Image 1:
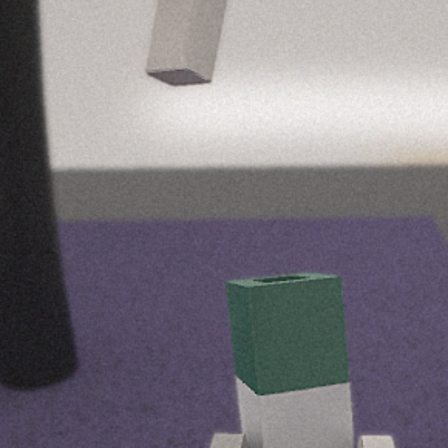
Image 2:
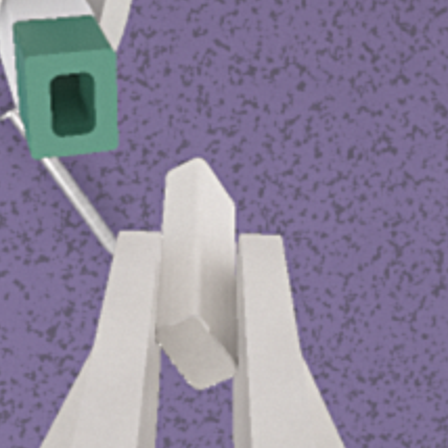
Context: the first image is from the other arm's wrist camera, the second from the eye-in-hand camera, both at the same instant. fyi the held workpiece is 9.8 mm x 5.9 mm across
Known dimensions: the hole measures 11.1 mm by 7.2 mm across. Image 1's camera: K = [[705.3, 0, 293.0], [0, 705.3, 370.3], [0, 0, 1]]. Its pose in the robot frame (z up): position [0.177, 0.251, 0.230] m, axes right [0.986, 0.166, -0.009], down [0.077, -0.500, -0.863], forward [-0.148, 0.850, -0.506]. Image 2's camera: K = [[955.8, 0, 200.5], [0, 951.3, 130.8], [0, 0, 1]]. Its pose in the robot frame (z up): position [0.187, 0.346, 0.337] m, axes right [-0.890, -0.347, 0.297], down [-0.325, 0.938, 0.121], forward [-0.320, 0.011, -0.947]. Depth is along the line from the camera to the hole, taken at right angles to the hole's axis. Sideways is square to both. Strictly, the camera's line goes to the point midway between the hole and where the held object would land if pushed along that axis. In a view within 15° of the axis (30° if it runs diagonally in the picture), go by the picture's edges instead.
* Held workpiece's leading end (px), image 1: [177, 78]
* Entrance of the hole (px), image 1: [280, 278]
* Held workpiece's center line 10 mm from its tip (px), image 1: [190, 7]
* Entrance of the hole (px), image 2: [73, 105]
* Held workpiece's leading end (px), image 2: [200, 190]
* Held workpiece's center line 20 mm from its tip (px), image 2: [198, 281]
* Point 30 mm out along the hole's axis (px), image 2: [113, 200]
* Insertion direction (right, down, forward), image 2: [-0.29, -0.45, 0.84]
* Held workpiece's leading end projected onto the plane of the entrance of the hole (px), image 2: [147, 99]
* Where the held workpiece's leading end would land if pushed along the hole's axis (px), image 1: [201, 287]

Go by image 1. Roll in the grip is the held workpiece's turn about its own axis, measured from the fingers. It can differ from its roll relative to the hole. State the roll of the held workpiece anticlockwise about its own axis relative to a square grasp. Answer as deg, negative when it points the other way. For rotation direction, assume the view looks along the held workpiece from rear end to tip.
31.7

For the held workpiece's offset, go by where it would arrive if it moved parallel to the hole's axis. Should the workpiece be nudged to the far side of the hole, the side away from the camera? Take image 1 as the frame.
Yes

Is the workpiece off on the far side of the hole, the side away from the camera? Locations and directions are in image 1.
No

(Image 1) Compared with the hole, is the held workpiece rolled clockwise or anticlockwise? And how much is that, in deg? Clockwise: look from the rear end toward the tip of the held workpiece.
31.7 degrees anticlockwise

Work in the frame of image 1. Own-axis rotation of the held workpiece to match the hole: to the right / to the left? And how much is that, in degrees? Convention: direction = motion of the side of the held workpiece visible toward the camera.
31.7 degrees left

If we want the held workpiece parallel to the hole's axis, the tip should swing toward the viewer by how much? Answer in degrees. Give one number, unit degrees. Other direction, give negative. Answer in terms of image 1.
-4.8

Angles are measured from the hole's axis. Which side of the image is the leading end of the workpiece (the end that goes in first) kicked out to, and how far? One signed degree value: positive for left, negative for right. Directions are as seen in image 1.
17.3°
